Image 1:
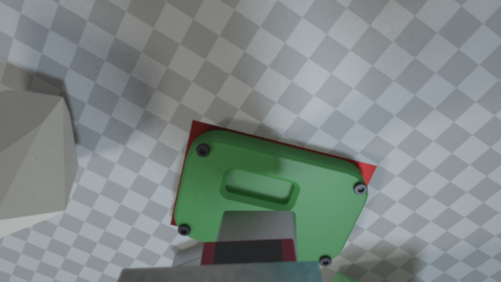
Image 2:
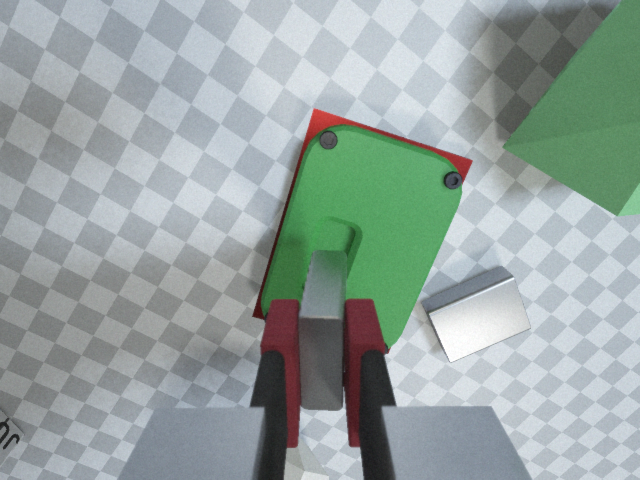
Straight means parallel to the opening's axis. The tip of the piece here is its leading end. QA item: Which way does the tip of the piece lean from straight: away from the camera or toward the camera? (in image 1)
The tip leans 4° away from the camera.
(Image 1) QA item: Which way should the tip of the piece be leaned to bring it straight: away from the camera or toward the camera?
The tip should be leaned 4° toward the camera.
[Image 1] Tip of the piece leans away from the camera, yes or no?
Yes
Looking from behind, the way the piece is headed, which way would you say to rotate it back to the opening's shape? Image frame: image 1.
Clockwise.
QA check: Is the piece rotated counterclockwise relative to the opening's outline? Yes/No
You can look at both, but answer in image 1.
Yes
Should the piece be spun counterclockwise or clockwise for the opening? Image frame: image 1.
Clockwise
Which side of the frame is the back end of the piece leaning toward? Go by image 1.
Left
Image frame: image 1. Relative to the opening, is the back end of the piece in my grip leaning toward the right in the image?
No
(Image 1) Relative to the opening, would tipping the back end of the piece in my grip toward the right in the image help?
Yes
